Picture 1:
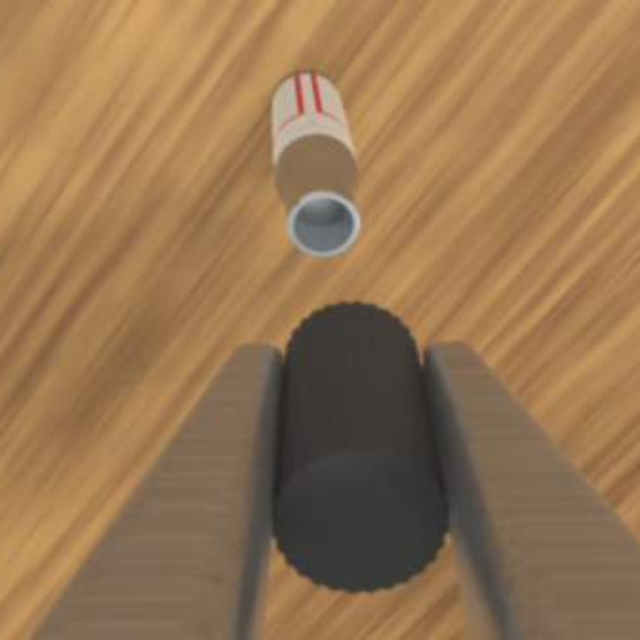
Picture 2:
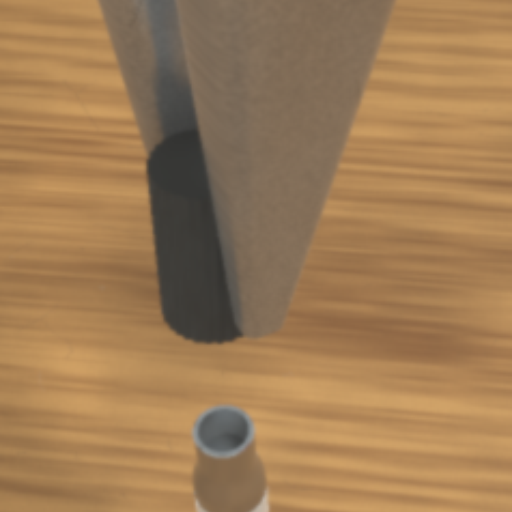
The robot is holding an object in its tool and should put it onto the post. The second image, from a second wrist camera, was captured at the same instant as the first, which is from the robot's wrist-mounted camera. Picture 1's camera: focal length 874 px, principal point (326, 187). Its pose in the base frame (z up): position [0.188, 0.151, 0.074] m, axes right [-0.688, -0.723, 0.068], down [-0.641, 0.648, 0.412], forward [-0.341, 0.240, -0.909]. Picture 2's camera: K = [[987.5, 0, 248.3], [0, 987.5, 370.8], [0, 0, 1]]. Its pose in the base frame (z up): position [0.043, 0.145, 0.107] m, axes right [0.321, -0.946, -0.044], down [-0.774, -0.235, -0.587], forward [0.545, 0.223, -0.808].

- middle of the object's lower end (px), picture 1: (351, 361)
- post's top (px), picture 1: (323, 225)
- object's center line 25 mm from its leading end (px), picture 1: (359, 500)
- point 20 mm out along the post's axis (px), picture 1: (332, 289)
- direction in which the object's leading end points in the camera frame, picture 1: [0.00, -0.34, 0.94]
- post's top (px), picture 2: (223, 430)
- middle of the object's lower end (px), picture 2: (213, 306)
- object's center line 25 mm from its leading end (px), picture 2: (206, 181)
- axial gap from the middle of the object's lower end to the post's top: 37.6 mm
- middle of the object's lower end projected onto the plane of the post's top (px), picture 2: (227, 432)
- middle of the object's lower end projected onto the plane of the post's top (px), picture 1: (329, 223)

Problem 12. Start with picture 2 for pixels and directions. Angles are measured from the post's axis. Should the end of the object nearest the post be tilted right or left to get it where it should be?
right

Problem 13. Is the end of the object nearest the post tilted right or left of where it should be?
left

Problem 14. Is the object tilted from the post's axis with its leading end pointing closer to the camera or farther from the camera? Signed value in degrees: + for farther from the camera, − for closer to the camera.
-5.0

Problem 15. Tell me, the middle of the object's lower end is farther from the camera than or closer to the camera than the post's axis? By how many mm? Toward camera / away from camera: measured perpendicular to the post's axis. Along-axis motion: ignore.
closer, 0.7 mm

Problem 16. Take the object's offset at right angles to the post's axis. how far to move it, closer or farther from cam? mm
farther, 0.7 mm
